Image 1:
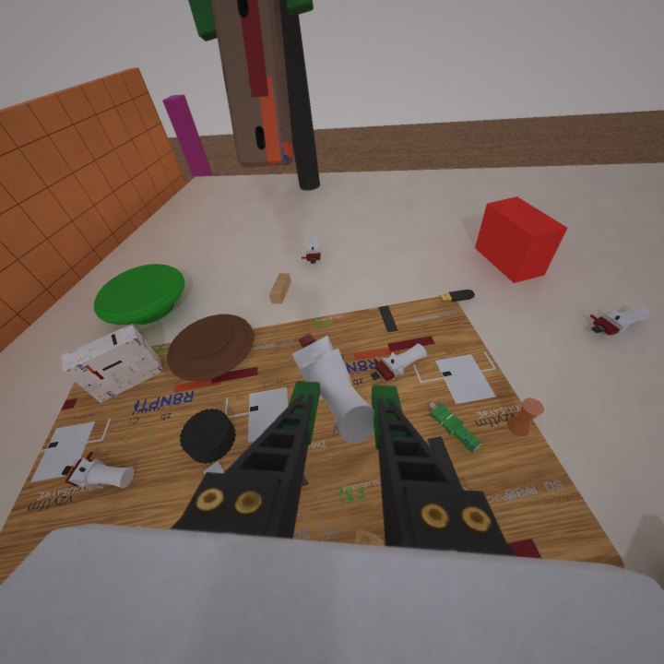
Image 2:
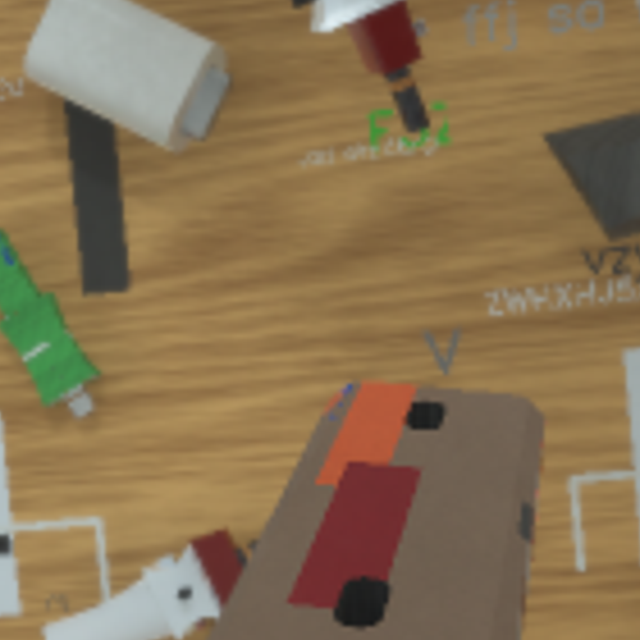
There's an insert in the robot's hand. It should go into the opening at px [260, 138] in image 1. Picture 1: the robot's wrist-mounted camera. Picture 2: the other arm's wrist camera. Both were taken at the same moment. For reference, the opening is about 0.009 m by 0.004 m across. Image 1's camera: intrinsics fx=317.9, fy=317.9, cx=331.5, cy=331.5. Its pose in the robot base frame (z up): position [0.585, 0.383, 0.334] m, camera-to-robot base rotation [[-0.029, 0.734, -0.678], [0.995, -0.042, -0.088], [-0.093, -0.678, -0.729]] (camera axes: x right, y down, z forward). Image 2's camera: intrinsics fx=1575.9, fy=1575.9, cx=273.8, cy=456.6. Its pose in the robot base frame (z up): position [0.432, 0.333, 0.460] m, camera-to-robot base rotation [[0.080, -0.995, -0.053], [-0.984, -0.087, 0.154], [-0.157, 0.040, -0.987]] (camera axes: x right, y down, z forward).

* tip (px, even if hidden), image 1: [305, 343]
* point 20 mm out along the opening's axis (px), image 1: [246, 134]
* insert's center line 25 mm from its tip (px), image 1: [320, 366]
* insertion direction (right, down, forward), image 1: [0.06, -0.47, 0.88]
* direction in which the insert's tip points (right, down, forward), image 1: [-0.36, -0.41, 0.84]
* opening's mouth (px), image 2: [425, 415]
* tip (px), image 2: [418, 128]
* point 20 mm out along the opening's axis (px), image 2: [437, 230]
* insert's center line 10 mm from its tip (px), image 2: [395, 68]
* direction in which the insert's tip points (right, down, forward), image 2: [0.39, 0.88, 0.27]
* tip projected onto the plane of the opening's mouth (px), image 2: [414, 204]
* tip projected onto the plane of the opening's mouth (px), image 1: [308, 332]

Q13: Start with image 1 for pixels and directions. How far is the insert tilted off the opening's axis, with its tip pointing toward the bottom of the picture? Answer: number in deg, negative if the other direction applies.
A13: 1

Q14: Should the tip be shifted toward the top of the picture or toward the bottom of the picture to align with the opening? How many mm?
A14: 96.0 mm up

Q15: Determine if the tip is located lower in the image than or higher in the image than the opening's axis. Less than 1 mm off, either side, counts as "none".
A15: lower

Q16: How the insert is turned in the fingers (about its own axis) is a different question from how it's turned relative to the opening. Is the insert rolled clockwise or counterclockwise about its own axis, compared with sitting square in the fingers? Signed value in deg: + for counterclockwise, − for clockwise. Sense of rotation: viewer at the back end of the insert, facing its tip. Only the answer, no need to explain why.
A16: 21

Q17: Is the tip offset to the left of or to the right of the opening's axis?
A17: right

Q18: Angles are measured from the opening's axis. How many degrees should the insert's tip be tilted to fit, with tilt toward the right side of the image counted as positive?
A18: 24°

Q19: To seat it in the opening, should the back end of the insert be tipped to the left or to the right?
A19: left

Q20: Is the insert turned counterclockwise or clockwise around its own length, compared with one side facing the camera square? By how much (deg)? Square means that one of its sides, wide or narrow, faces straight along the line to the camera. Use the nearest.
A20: 7° clockwise

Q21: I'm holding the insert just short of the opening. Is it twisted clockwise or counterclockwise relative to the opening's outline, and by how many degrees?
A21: Counterclockwise, 17 degrees.

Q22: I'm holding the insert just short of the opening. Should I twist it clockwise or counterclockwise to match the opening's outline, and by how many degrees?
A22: Clockwise, 17 degrees.
